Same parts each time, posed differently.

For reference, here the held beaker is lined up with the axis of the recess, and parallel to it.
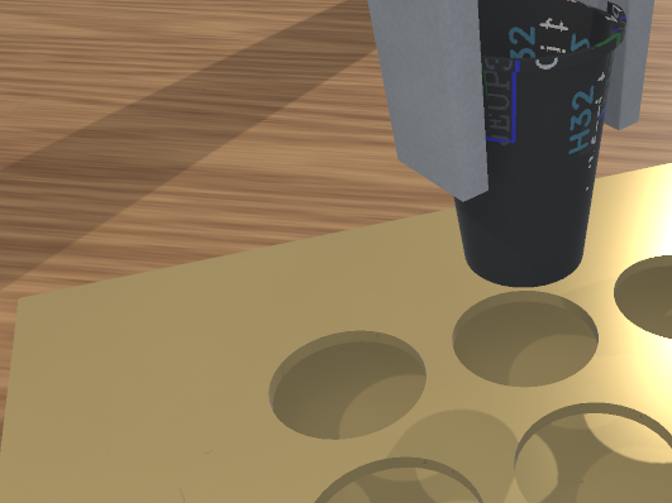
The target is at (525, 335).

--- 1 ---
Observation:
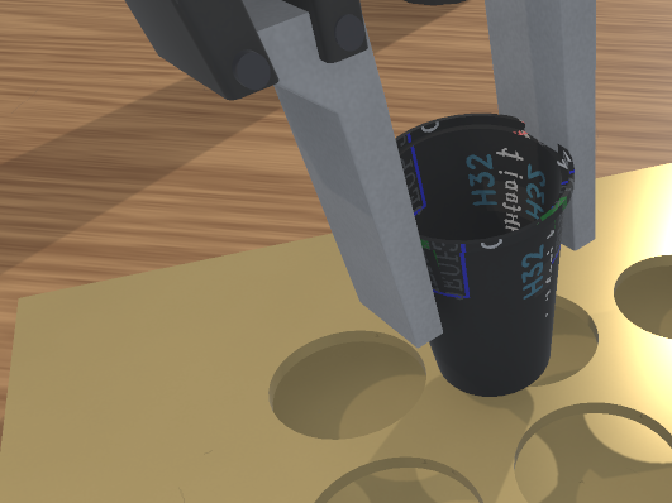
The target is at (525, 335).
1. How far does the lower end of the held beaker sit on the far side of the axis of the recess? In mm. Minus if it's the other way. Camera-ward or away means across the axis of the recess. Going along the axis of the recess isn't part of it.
-14.1

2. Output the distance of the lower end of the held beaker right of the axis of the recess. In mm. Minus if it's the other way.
-8.7

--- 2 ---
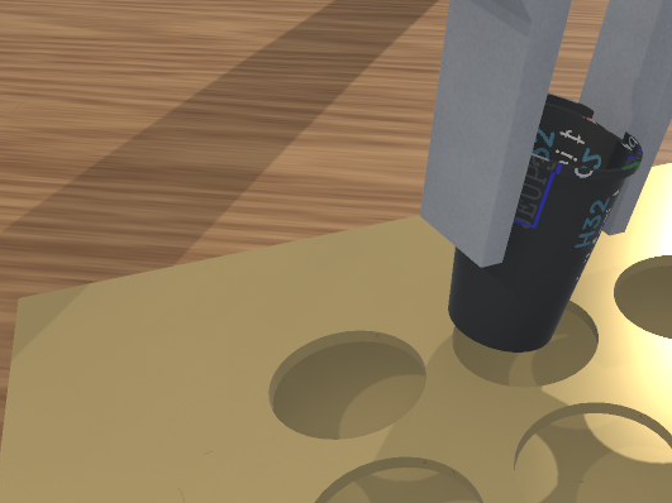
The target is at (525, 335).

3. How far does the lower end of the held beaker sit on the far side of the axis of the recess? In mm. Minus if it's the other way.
1.1

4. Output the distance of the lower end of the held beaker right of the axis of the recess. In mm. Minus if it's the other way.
-6.5

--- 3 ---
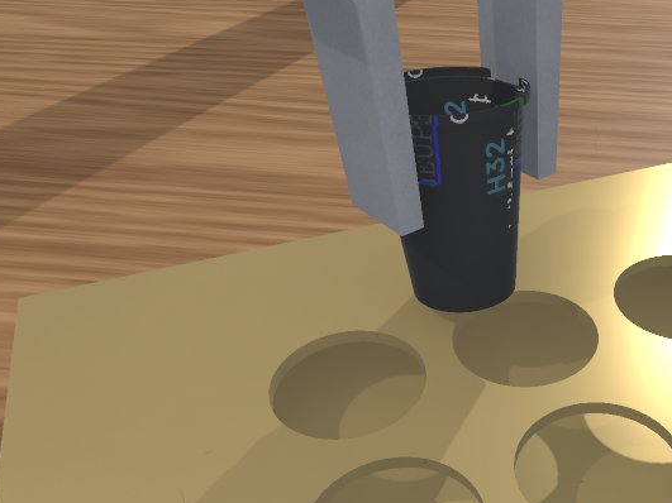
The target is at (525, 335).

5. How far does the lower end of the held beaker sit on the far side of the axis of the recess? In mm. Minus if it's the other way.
18.8

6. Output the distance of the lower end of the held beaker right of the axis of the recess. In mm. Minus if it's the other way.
-16.5

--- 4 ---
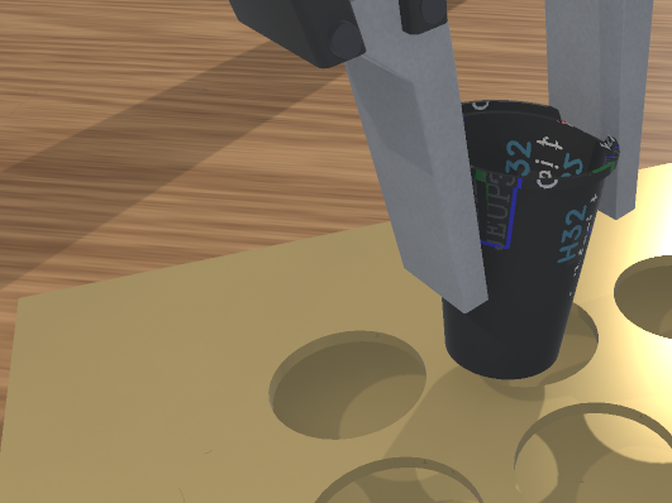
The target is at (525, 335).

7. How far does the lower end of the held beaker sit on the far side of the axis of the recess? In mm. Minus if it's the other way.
-12.5

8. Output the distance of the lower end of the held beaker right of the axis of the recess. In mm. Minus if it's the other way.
-6.2

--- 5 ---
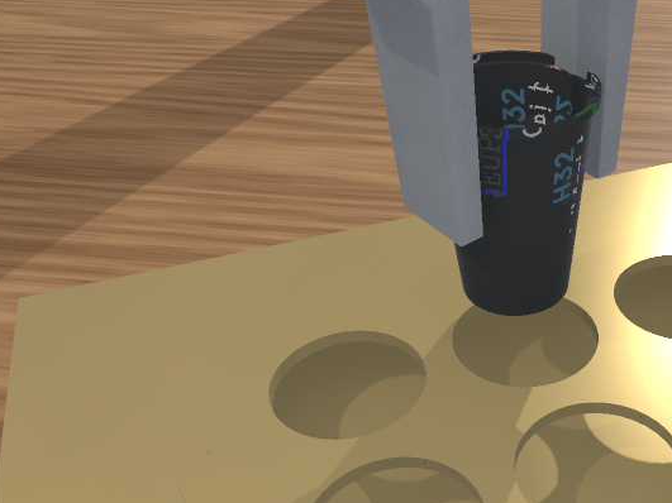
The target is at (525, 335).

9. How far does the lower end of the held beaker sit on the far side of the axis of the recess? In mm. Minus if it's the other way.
12.1

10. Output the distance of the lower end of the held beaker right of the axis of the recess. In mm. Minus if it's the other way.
-2.4
